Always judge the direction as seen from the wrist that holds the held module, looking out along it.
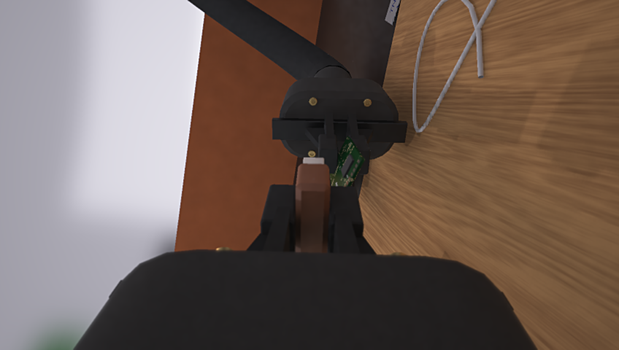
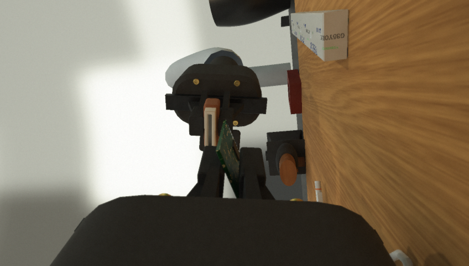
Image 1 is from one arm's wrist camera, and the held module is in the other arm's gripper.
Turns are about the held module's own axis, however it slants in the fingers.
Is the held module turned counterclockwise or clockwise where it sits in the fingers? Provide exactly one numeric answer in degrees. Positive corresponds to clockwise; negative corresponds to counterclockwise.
-24

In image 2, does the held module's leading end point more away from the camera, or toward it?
Away

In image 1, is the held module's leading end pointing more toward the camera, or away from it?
Toward

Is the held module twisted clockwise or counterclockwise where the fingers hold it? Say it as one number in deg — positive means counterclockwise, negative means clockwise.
24
